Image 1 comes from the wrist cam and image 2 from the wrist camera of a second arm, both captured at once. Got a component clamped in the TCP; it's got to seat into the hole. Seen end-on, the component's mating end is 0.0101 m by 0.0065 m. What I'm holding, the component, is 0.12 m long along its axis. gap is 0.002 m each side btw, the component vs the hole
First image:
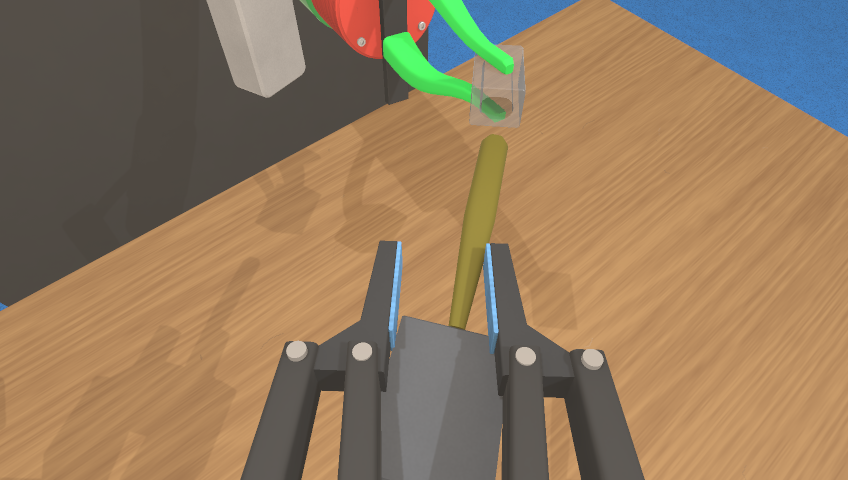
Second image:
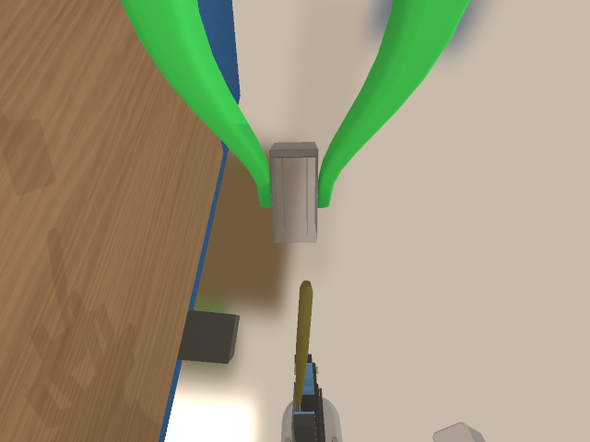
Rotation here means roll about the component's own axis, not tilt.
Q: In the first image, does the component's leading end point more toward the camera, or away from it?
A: away
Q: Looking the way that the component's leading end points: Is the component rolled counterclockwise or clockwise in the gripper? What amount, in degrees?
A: clockwise, 4 deg
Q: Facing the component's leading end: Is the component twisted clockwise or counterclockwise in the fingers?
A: counterclockwise
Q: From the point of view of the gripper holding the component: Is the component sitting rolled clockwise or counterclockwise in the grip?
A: clockwise
